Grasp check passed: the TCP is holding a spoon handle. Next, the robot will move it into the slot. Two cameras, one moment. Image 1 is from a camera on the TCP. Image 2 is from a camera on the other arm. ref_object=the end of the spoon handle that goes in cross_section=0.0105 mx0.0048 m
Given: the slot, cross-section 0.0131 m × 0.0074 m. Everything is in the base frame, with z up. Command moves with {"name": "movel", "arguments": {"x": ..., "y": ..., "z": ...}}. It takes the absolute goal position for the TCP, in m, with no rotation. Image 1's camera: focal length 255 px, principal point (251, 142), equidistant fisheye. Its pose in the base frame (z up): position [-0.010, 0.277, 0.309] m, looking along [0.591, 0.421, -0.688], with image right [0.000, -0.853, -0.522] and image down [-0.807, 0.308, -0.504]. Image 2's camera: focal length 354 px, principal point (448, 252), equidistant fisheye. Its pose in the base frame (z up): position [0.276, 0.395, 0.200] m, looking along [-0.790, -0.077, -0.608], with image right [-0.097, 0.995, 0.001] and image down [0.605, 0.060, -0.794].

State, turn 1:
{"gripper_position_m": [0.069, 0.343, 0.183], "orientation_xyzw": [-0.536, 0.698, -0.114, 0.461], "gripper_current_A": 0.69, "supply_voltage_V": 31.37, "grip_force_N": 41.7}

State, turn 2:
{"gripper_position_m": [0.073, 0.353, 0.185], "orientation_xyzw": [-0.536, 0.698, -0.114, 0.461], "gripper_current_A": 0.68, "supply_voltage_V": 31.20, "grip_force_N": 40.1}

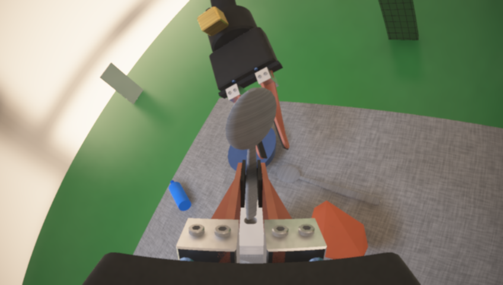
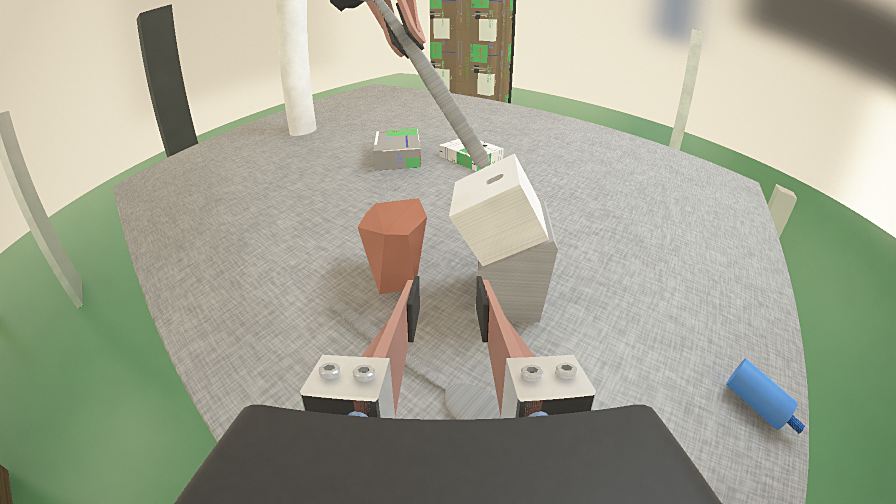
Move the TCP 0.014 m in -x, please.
{"name": "movel", "arguments": {"x": 0.059, "y": 0.353, "z": 0.185}}
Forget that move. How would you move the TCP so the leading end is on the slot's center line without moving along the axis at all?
{"name": "movel", "arguments": {"x": 0.073, "y": 0.354, "z": 0.185}}
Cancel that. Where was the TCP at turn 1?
[0.069, 0.343, 0.183]
